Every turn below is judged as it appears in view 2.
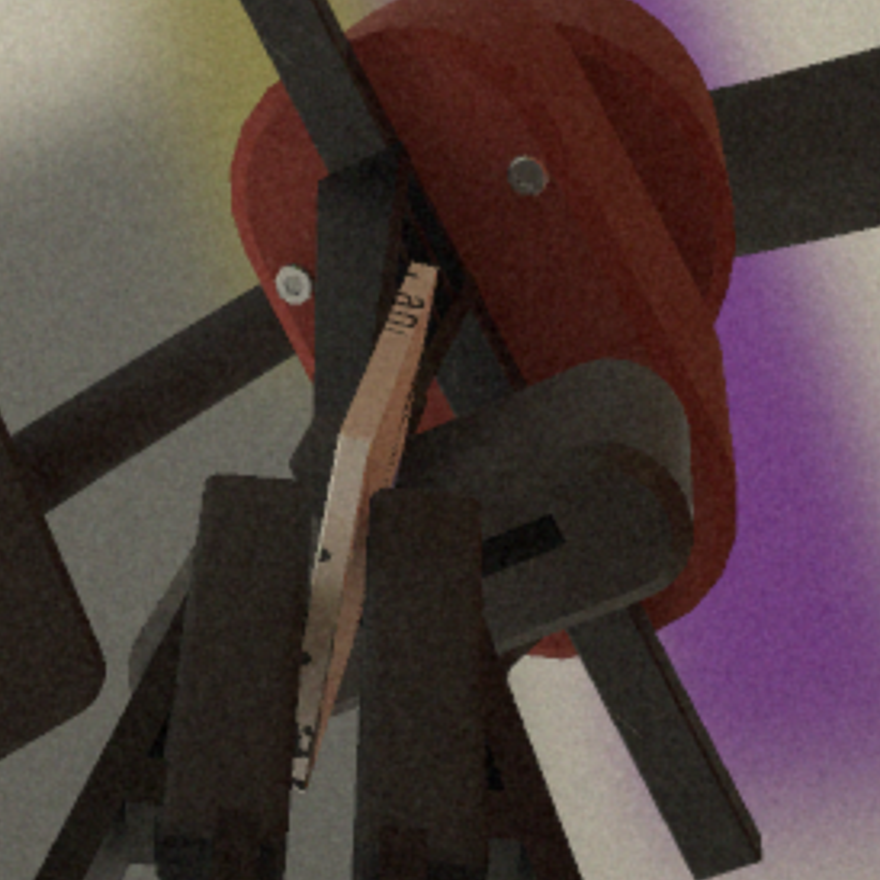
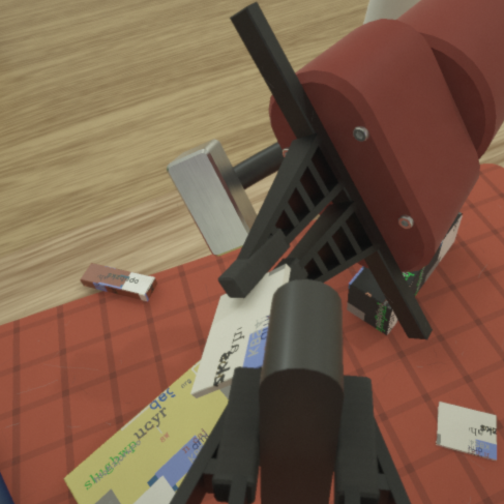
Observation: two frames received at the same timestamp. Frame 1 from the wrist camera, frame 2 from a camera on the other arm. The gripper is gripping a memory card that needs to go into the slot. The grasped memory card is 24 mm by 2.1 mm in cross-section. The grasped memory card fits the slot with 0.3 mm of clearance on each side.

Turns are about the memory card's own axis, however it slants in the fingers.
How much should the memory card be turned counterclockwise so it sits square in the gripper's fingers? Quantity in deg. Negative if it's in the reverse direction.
-7
